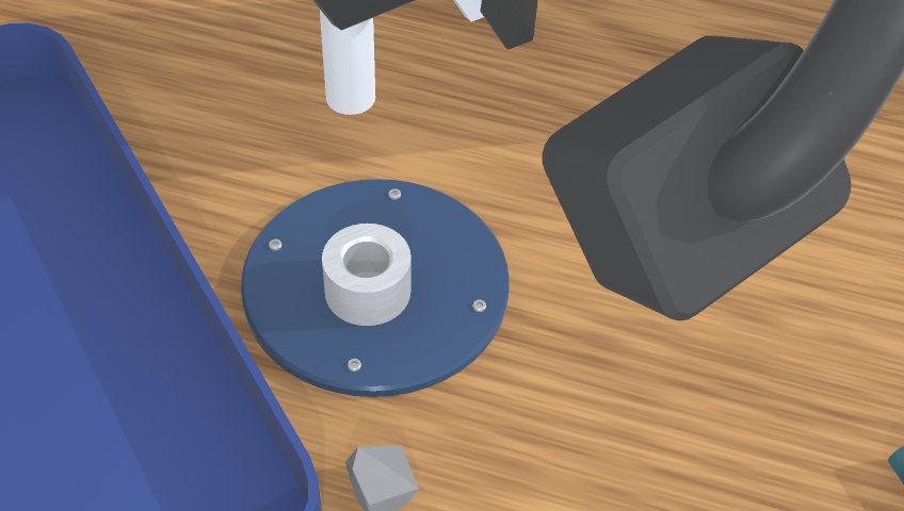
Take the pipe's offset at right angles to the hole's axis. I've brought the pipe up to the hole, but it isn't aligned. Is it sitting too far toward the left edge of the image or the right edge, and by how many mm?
The left edge, 2 mm
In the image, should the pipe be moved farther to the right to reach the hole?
Yes
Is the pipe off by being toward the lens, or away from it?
Toward the lens, 3 mm.
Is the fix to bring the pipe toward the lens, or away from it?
Away from the lens, 3 mm.
